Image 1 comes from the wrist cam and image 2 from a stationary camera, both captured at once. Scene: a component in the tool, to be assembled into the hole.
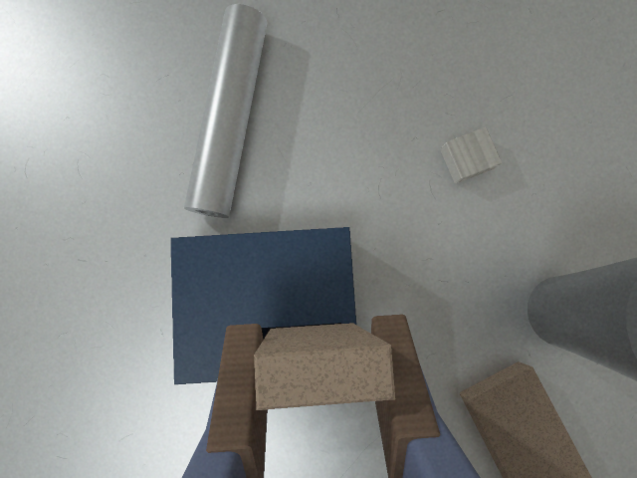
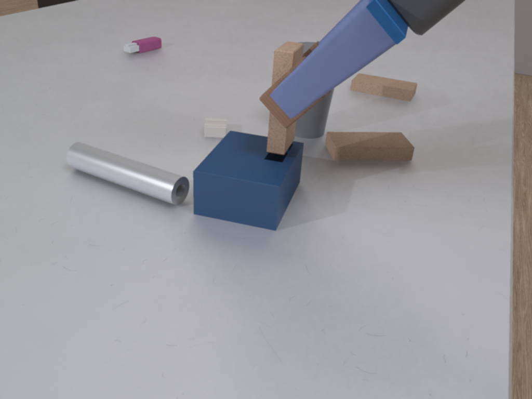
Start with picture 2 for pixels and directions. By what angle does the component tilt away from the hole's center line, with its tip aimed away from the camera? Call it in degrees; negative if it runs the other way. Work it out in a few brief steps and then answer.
Tip at (280, 145)
50 mm back along its center line: (287, 73)
If it were straight, that would be at (286, 74)
The difference has a component of 1.0 px further from the camera
At about 0.46 px/mm, that's 1.0 / 0.46 = 2.2 mm
Its tail end leans asin(2.2 / 50) = 3° that way, so its tip points nearer to the camera
Answer: -3

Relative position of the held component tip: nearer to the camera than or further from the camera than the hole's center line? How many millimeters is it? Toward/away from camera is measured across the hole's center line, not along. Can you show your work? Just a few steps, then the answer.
Tip at (280, 145), hole at (279, 151)
Gap along the axis ≈ 2.3 mm
Pushed straight in, it lands at (280, 148)
Its miss has a component of 2.7 px further from the camera
Scale that way ≈ 0.61 px/mm
Offset = 2.7 / 0.61 = 4.4 mm
Answer: 4.4 mm further

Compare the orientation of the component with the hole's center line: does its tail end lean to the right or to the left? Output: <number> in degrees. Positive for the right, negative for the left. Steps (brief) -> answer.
Tip at (280, 145)
50 mm back along its center line: (287, 73)
If it were straight, that would be at (286, 74)
The difference has a component of 0.7 px to the right
At about 1.56 px/mm, that's 0.7 / 1.56 = 0.4 mm
Its tail end leans asin(0.4 / 50) = 0° that way
Answer: 0

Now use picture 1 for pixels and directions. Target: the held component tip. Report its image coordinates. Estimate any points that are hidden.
(313, 341)

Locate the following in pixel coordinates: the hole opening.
(301, 342)

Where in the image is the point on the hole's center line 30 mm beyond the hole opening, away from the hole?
(298, 353)

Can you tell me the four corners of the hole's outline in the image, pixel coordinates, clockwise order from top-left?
(258, 327), (341, 322), (343, 356), (260, 361)

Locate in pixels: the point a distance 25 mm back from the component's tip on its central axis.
(316, 351)

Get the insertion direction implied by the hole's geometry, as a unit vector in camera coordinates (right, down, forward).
[-0.01, 0.11, 0.99]

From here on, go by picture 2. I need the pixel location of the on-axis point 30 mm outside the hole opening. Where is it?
(282, 109)

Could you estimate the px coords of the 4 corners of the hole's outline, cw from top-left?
(276, 141), (293, 144), (282, 162), (263, 159)

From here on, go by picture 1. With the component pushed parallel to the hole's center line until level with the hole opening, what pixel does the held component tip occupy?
(313, 341)
